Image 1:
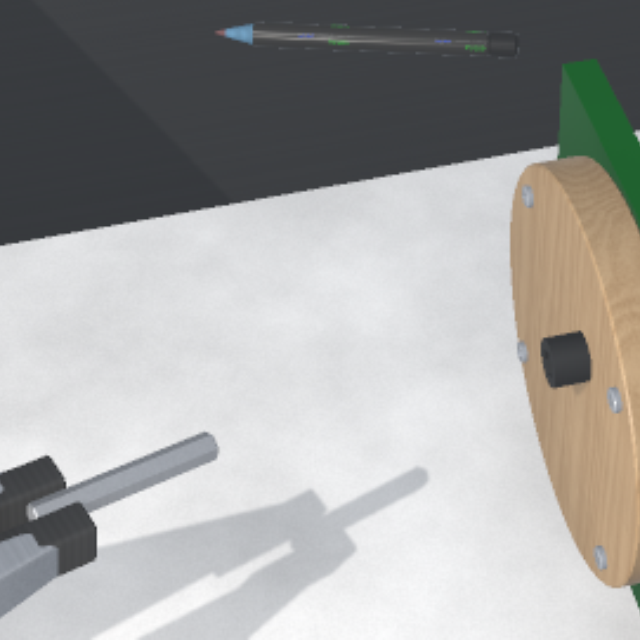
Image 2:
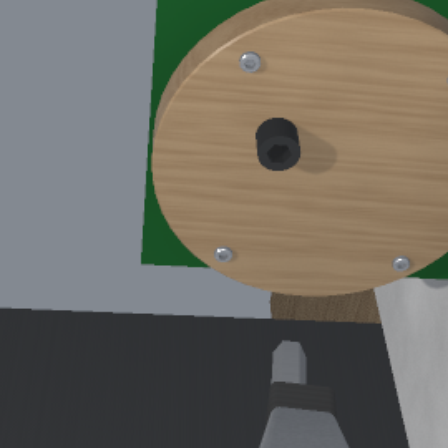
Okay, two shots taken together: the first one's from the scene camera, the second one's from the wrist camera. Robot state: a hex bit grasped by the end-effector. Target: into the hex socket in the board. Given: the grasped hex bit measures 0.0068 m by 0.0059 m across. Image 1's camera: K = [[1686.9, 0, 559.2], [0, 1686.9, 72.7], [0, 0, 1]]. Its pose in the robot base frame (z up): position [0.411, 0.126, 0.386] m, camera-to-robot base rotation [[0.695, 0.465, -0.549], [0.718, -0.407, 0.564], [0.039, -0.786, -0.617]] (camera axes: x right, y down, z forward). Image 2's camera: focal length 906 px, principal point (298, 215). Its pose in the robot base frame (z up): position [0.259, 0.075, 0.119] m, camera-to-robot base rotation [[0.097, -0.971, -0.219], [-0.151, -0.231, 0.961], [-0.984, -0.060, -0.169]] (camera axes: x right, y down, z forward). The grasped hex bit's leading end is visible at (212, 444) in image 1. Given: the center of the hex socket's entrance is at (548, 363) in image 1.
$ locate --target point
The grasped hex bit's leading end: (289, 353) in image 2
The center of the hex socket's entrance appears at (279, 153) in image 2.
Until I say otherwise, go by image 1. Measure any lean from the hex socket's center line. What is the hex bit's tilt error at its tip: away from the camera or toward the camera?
The tip is off by 20° away from the camera.

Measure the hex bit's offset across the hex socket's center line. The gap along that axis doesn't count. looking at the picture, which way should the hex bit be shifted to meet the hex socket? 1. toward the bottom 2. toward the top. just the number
2

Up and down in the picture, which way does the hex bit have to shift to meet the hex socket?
Up

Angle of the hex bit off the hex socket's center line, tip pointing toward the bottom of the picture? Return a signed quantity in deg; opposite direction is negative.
-10

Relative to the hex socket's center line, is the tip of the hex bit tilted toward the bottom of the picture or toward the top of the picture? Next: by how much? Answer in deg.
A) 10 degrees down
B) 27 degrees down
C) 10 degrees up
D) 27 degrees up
C

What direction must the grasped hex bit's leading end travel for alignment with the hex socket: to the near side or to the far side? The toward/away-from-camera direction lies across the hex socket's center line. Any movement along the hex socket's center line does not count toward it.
Far side

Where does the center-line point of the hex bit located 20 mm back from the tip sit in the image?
(129, 479)

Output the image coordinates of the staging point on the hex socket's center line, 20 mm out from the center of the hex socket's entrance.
(467, 379)

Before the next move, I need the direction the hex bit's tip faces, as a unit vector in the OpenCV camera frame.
[0.77, -0.24, 0.58]

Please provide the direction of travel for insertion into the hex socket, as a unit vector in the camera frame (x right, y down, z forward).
[0.96, -0.15, 0.25]

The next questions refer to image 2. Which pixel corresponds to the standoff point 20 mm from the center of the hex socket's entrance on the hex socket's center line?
(284, 199)

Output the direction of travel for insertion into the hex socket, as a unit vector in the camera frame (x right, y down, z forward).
[-0.09, -0.65, 0.76]

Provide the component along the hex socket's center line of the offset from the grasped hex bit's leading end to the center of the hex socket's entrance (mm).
80.4 mm

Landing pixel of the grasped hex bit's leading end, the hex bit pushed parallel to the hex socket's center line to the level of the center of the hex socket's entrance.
(265, 129)

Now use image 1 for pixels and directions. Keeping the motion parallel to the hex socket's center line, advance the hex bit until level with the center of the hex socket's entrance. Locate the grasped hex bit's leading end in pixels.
(558, 373)

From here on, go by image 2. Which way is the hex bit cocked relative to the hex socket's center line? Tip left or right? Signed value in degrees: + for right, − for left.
3
